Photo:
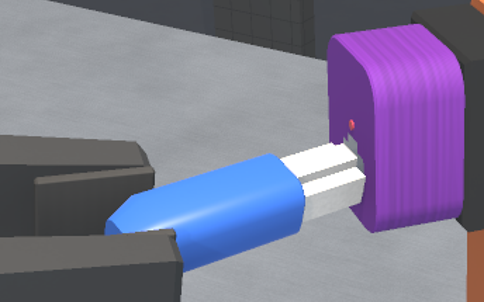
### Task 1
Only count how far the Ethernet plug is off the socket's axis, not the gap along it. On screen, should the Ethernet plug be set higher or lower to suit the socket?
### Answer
higher

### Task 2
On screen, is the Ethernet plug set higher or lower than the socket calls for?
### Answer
lower

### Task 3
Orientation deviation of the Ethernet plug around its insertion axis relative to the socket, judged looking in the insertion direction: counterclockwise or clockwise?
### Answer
clockwise

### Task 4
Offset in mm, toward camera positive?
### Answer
1.5 mm

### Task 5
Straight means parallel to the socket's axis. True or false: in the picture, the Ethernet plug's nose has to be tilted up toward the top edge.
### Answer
False

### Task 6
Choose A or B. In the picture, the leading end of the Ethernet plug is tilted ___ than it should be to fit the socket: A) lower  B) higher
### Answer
B

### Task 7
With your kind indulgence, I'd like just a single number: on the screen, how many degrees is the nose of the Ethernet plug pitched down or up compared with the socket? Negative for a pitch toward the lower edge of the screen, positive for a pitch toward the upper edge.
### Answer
+7.4°

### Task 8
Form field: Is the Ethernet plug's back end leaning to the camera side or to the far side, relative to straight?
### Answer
The back end leans 15.7° to the camera side.

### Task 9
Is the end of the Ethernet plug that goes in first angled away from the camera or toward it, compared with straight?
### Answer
away

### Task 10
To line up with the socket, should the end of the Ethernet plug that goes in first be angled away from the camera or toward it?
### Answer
toward
